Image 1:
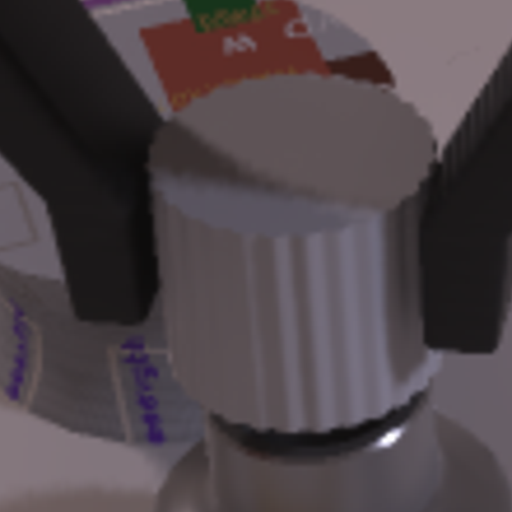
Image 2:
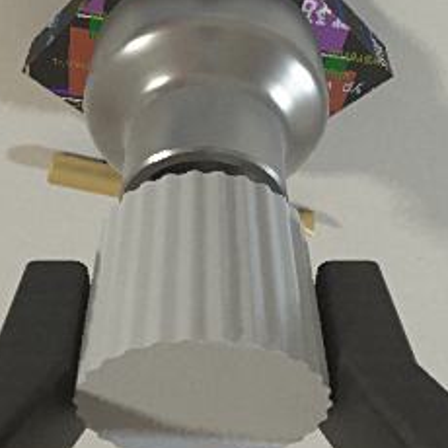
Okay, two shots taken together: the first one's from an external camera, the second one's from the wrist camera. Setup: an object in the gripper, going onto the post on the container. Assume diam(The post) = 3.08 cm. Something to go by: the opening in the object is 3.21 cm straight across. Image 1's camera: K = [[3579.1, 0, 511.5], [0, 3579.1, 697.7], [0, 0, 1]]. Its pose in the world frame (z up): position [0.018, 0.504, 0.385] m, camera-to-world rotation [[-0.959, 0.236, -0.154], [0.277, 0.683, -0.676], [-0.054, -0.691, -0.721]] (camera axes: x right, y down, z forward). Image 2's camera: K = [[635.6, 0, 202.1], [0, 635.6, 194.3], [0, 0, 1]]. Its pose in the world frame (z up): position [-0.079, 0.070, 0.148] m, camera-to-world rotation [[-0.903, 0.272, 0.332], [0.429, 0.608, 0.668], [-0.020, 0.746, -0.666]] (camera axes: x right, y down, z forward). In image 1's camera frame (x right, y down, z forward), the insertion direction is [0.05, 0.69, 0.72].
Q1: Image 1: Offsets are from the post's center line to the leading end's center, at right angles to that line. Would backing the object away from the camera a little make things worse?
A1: No
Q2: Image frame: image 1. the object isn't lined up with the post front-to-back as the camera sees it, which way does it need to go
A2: back, away from the camera
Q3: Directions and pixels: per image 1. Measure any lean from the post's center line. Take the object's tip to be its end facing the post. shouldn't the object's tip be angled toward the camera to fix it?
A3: no
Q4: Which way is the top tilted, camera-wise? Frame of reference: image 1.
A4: Away from the camera.
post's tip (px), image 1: [314, 383]
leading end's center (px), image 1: [307, 346]
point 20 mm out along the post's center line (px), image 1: [300, 265]
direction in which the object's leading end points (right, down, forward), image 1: [0.02, 0.73, 0.68]
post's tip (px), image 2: [203, 209]
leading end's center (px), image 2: [202, 246]
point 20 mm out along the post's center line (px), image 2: [201, 303]
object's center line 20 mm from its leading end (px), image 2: [202, 346]
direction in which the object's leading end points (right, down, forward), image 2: [0.00, -0.70, 0.71]
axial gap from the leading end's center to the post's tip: 7.6 mm
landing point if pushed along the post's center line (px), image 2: [203, 213]
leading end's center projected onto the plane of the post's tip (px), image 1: [312, 390]
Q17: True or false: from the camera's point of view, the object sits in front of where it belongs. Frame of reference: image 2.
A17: False
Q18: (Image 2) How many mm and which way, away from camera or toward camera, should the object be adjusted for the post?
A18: 1.3 mm toward the camera.
